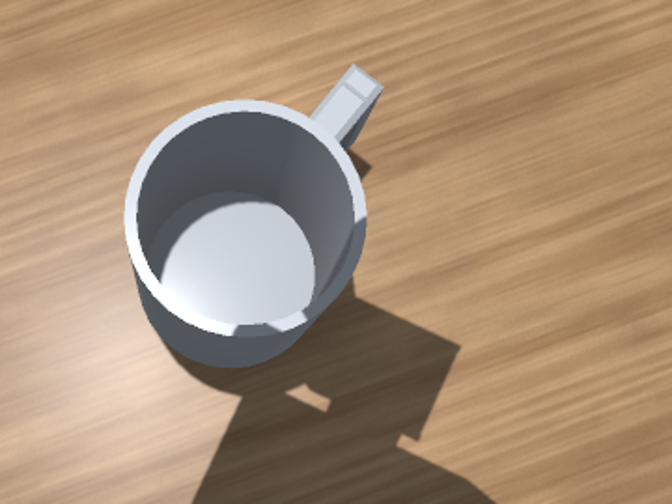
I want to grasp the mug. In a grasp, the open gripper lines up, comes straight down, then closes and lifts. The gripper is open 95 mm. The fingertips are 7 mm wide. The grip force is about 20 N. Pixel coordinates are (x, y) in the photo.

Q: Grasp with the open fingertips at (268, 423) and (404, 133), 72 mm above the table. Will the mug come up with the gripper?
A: No
